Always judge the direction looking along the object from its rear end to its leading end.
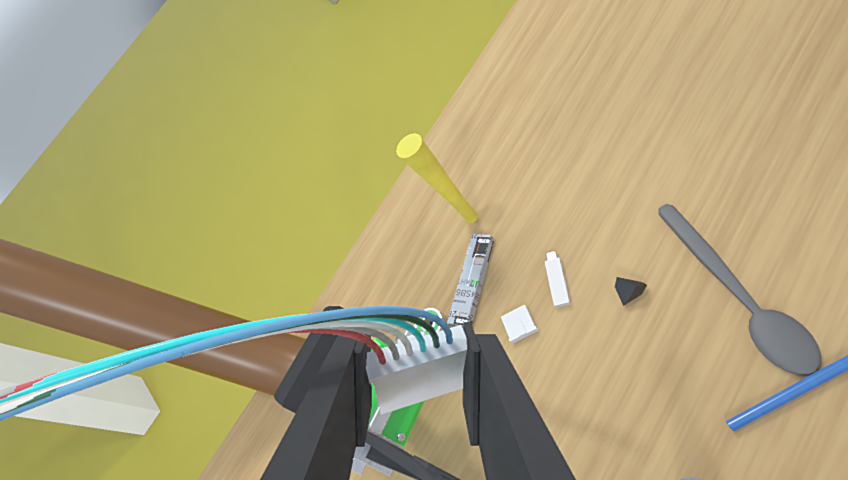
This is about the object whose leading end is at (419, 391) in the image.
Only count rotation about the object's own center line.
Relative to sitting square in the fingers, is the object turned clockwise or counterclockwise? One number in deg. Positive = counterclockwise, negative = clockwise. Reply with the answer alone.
17.0
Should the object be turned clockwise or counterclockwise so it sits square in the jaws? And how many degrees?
Clockwise, 17.0 deg
